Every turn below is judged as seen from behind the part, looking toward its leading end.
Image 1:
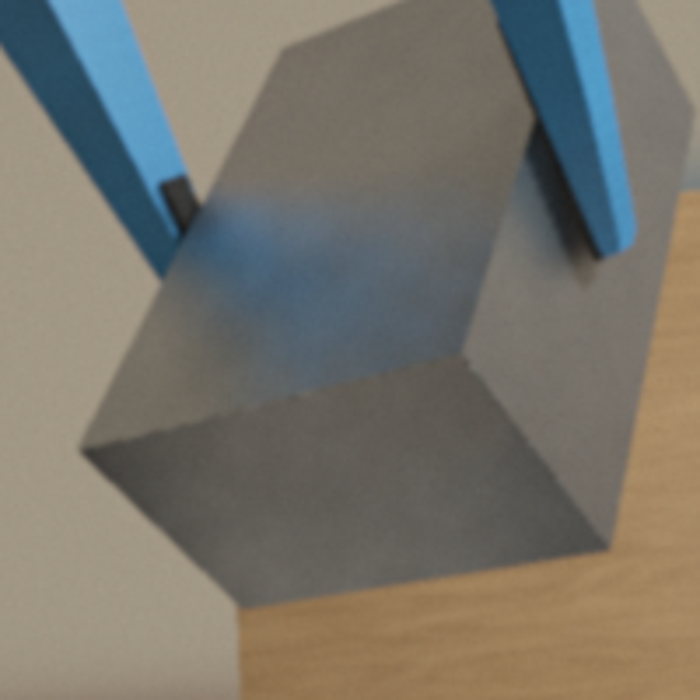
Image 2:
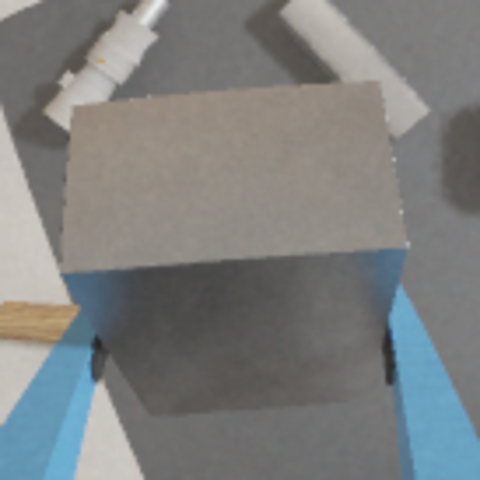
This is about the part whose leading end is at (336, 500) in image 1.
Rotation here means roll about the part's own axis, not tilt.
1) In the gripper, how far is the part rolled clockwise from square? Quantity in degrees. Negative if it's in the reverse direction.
-5
